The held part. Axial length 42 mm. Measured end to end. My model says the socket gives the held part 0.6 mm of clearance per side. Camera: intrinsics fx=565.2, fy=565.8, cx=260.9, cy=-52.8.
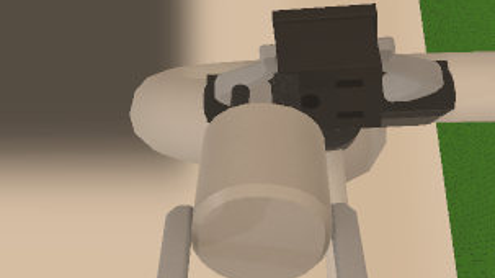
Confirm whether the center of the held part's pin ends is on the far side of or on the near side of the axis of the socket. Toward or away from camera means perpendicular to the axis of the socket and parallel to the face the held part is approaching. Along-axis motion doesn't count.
near side

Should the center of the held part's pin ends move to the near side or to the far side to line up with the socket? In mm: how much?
11 mm to the far side

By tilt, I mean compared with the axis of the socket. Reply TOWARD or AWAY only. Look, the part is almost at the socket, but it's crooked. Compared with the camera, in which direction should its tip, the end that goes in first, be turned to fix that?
TOWARD

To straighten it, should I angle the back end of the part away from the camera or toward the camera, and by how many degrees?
Away from the camera, 4 degrees

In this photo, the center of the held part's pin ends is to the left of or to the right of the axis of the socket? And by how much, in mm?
18 mm left

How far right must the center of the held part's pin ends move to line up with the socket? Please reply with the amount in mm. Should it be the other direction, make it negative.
+18

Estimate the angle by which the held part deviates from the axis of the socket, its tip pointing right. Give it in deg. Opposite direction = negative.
-1

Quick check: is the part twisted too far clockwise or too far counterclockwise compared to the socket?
clockwise

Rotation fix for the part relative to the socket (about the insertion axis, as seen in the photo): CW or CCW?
CCW

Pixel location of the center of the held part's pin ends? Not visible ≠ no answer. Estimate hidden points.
(263, 91)

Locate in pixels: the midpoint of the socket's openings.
(331, 100)

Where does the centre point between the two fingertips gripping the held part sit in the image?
(261, 209)

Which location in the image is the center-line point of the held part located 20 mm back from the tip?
(262, 153)

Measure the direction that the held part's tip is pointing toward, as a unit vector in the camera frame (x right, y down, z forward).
[0.01, -0.49, 0.87]

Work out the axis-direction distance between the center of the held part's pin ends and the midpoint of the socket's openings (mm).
6

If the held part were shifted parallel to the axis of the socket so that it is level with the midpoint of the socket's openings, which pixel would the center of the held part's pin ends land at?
(263, 74)

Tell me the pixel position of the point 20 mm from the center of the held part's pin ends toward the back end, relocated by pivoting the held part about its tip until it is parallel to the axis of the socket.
(261, 157)
